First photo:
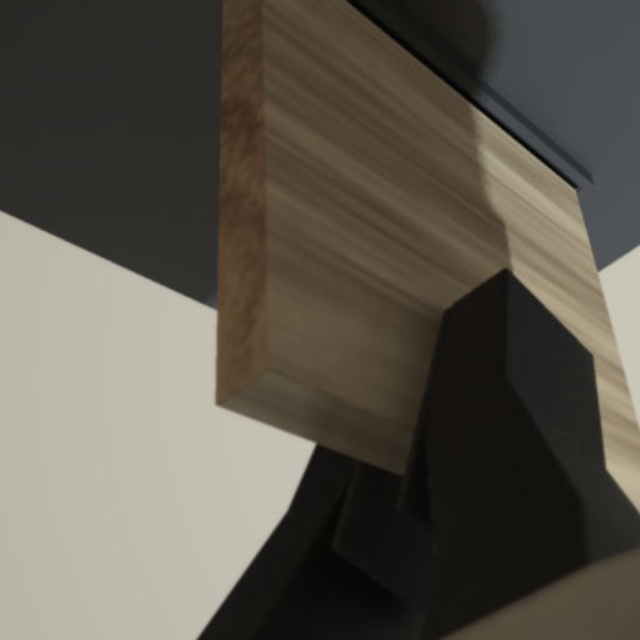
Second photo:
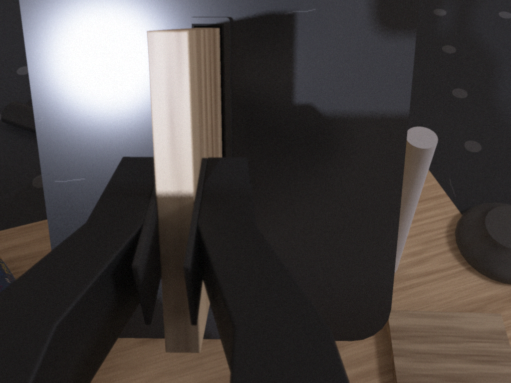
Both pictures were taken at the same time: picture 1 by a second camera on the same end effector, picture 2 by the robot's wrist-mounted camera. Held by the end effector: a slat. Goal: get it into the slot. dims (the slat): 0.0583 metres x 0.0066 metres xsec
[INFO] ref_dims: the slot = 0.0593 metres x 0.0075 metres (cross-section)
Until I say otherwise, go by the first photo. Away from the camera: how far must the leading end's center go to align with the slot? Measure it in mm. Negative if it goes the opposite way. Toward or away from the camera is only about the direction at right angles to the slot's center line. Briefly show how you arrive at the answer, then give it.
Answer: The first photo: leading end at (426, 95), slot at (426, 95)
The second photo: leading end at (210, 136), slot at (210, 135)
Let g be the gap along the axis, d the offset away from the first photo's camera, and s the offset to the right in the first photo
s ≈ 0.0 mm
In the first photo it looks 0.0 mm out along the axis: 0.63 g + 0.78 d = 0.0
In the second photo it looks 0.2 mm out along the axis: 0.23 g - 0.96 d - 0.16 s = 0.2
Solving: g = 0.2 mm, d = -0.2 mm
Final answer: 0.2
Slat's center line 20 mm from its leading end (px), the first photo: (443, 201)
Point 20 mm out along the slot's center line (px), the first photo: (444, 200)
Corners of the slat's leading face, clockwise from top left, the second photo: (194, 28), (219, 28), (223, 232), (201, 232)
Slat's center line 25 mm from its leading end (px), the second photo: (199, 158)
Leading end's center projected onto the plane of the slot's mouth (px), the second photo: (210, 136)
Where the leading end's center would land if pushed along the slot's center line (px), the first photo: (426, 94)
